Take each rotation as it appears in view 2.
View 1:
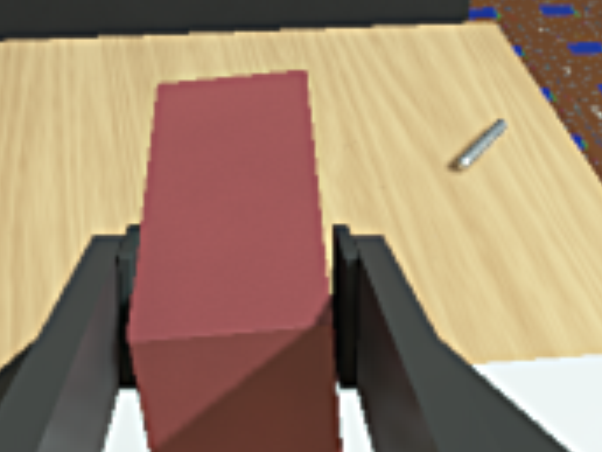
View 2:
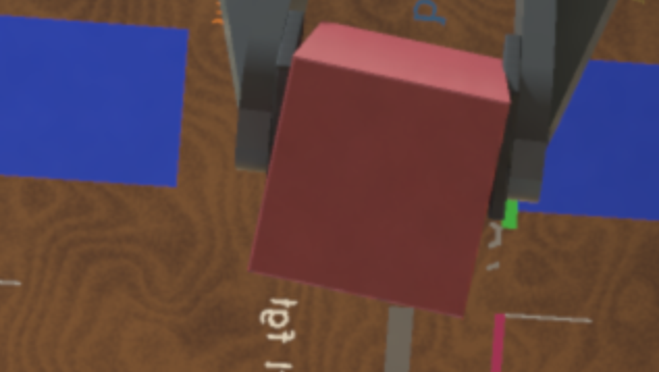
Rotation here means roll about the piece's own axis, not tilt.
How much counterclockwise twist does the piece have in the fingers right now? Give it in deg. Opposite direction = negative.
-6
